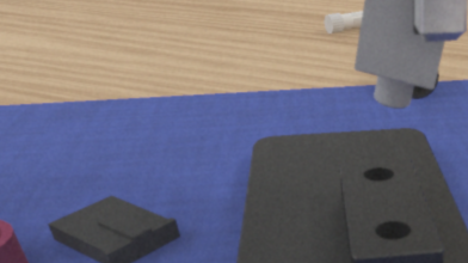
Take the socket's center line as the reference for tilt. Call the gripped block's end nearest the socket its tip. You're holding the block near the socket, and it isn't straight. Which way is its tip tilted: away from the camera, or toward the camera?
away

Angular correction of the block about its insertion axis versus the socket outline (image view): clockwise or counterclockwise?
counterclockwise

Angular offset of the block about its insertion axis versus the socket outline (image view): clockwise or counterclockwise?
clockwise

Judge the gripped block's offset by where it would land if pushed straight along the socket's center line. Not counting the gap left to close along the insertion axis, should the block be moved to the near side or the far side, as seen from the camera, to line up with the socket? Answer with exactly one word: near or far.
near

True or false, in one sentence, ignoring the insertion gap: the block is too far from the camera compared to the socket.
True, it is too far from the camera.

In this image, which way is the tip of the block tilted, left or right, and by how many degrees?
Left, 12.3 degrees

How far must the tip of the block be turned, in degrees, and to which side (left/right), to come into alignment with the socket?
12.3 degrees, right

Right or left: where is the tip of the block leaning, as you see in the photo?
left

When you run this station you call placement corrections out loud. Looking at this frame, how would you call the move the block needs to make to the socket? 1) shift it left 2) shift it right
1
